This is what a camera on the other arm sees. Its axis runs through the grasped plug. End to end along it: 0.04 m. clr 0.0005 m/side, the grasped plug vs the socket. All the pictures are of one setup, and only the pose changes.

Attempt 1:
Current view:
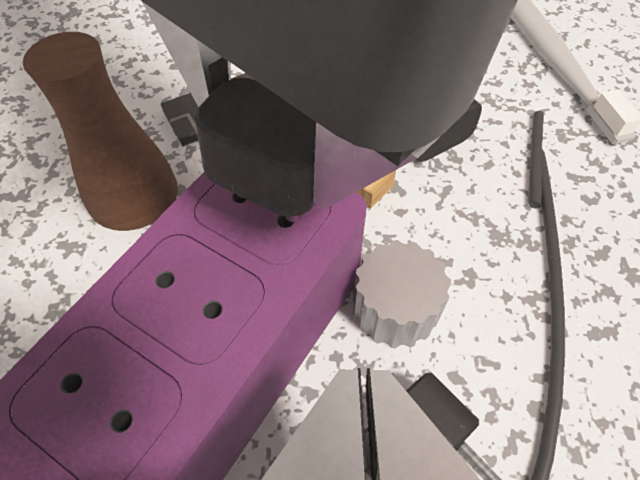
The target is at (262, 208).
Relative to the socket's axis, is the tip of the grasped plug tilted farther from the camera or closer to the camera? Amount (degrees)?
1 degree farther
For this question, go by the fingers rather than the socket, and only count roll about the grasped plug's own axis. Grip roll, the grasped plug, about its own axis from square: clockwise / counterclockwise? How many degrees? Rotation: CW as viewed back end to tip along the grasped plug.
13 degrees counterclockwise
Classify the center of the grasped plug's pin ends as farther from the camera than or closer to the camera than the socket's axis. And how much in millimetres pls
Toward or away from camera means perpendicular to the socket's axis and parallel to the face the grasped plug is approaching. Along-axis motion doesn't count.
1.2 mm closer
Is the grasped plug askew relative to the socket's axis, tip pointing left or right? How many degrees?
5 degrees left
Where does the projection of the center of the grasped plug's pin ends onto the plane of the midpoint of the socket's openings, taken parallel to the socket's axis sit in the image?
(268, 210)
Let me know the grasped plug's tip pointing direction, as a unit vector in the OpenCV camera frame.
[-0.08, 0.53, 0.84]

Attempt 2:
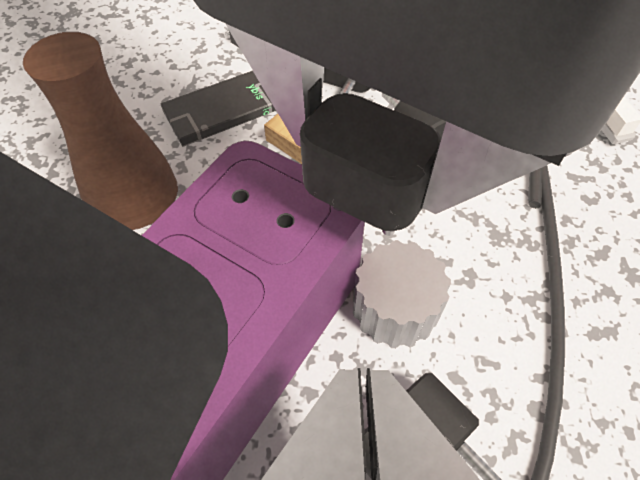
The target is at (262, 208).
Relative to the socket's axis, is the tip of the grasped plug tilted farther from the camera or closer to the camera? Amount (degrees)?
1 degree closer
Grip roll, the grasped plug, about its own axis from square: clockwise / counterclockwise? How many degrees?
0 degrees
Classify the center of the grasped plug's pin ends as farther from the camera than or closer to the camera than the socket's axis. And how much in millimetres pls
5.7 mm closer
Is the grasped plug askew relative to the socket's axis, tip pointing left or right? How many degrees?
1 degree right
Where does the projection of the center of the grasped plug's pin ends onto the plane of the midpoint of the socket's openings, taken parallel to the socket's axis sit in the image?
(363, 219)
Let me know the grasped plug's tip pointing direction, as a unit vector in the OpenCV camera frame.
[0.02, 0.54, 0.84]

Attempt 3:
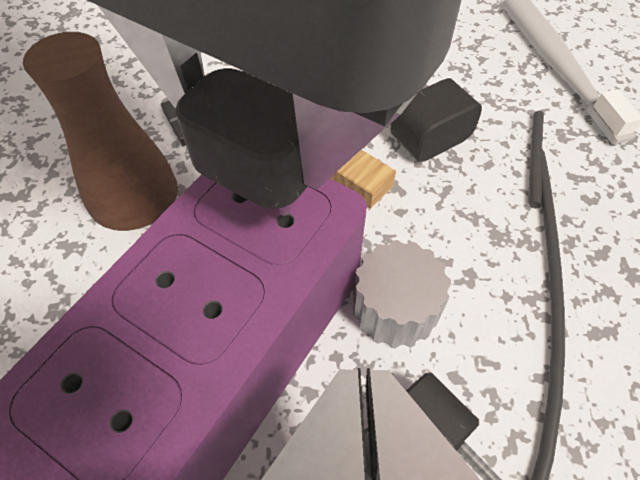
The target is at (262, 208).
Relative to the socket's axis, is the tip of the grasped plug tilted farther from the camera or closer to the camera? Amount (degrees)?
0 degrees
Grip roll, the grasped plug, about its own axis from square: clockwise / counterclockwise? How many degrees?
0 degrees
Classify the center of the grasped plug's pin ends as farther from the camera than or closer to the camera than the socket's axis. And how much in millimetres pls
0.0 mm
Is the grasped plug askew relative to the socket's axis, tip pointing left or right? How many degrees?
0 degrees
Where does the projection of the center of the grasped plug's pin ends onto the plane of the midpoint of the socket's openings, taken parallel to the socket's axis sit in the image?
(262, 208)
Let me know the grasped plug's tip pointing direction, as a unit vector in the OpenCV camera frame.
[0.00, 0.53, 0.85]

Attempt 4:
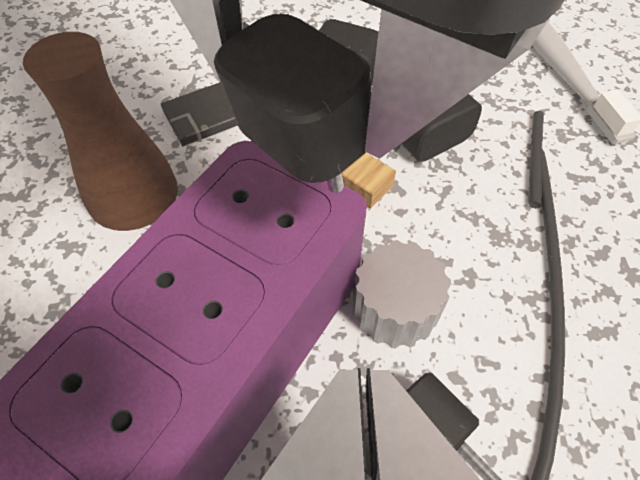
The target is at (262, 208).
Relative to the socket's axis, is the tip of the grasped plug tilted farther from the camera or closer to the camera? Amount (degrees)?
0 degrees
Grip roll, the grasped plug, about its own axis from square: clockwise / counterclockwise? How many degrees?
15 degrees clockwise
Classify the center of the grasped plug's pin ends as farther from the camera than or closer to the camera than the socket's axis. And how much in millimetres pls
7.2 mm closer
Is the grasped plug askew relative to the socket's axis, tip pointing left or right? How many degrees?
8 degrees right
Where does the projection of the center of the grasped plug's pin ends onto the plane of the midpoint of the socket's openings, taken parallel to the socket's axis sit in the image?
(315, 220)
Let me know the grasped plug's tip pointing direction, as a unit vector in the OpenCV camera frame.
[0.14, 0.51, 0.85]

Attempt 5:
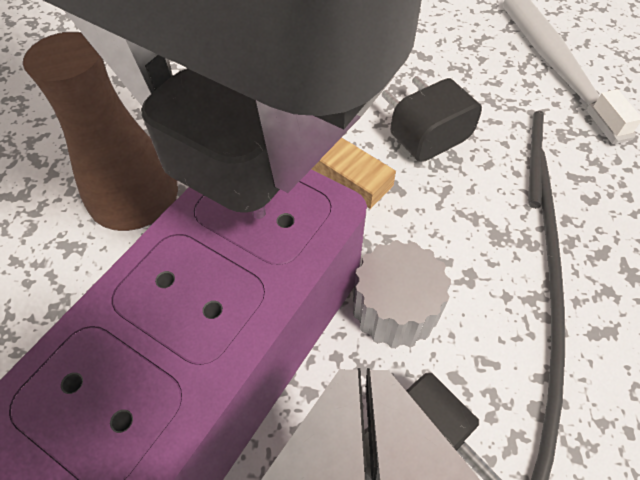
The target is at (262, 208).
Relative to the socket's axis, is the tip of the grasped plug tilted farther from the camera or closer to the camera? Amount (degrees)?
0 degrees
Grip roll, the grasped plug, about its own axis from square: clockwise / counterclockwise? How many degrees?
0 degrees
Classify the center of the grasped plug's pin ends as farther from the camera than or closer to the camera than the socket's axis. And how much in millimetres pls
1.6 mm closer
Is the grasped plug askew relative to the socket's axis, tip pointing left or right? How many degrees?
0 degrees
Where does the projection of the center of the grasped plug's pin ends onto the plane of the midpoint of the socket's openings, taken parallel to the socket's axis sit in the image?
(239, 216)
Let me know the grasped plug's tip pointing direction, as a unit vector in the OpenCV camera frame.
[0.00, 0.53, 0.85]

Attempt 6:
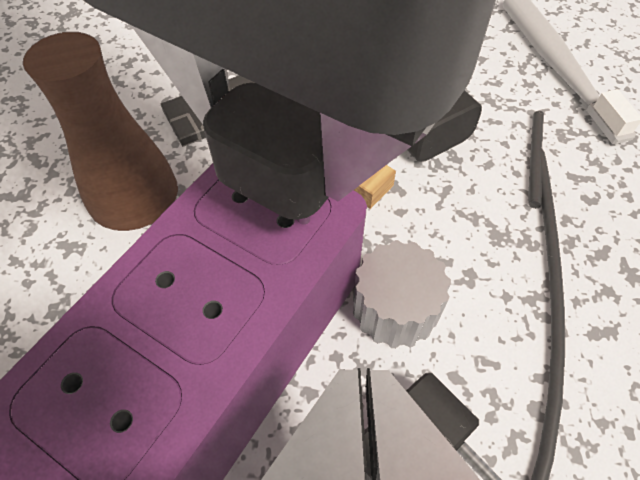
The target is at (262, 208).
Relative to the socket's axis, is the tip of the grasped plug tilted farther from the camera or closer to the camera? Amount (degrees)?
0 degrees
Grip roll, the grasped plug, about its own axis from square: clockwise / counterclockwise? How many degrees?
0 degrees
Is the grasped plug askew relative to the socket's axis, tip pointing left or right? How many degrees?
0 degrees
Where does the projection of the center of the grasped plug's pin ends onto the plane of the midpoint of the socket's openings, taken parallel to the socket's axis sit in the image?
(280, 207)
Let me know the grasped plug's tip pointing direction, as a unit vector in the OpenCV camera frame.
[0.00, 0.53, 0.85]

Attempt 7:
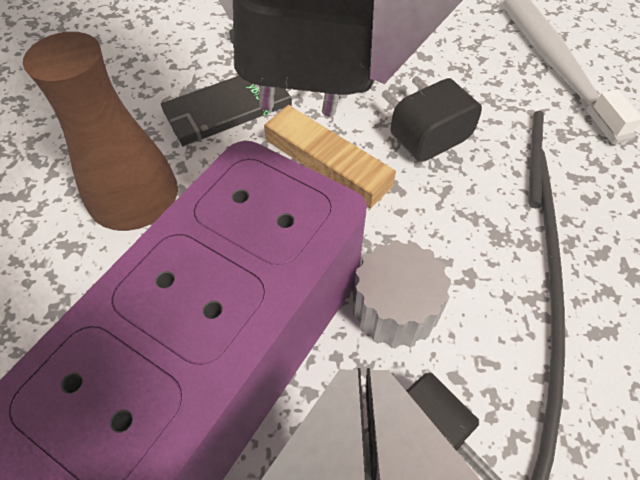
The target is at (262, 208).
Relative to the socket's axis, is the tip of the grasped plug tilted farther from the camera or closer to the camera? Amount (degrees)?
0 degrees
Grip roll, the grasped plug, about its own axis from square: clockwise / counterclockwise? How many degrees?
32 degrees counterclockwise
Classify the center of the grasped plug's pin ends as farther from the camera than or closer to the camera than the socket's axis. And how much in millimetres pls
12.4 mm farther
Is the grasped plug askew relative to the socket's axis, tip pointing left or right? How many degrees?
8 degrees left
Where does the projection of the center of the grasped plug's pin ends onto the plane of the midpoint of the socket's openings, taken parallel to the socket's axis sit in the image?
(301, 175)
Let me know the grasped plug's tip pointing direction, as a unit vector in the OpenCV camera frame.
[-0.13, 0.55, 0.83]

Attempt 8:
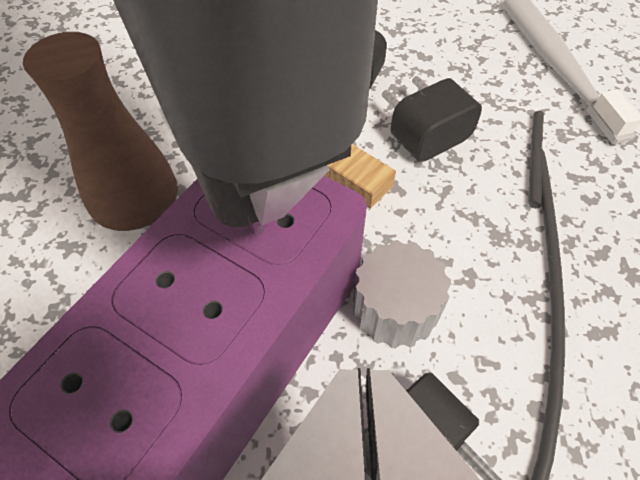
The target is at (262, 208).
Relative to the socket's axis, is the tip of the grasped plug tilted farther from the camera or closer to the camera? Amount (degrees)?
0 degrees
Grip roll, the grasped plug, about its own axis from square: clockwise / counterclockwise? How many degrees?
0 degrees
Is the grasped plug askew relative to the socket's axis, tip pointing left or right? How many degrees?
0 degrees
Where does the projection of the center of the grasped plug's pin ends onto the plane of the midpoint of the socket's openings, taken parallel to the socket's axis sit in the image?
(247, 209)
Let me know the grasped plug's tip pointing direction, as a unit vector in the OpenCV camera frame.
[0.00, 0.53, 0.85]
